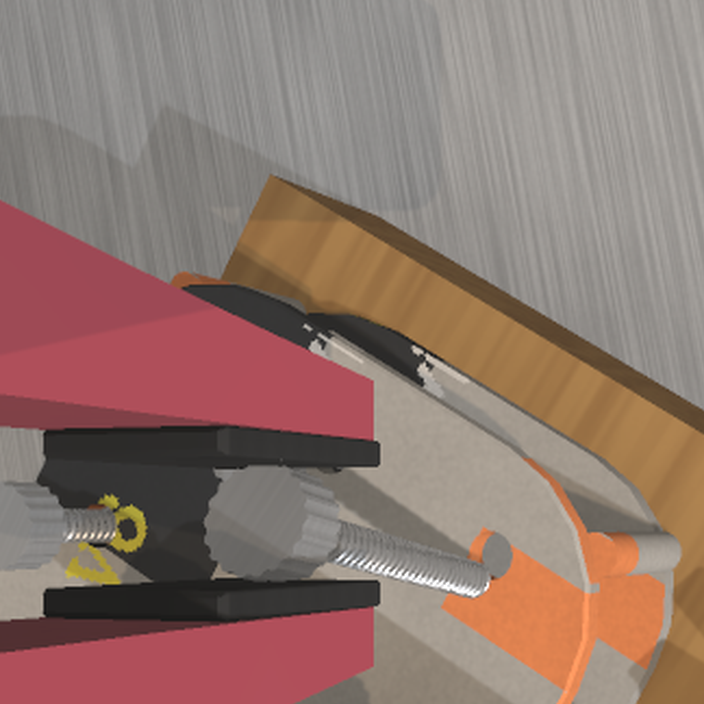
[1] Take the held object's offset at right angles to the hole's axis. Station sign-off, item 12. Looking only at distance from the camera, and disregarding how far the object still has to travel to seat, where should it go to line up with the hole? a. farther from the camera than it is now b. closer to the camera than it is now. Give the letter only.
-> b

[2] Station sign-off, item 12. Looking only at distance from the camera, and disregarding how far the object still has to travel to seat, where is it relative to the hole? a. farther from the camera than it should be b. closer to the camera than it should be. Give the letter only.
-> a

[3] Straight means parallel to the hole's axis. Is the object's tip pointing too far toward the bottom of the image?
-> Yes

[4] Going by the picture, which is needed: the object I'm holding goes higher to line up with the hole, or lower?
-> higher

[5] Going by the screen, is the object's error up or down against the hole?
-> The error is down on the screen.
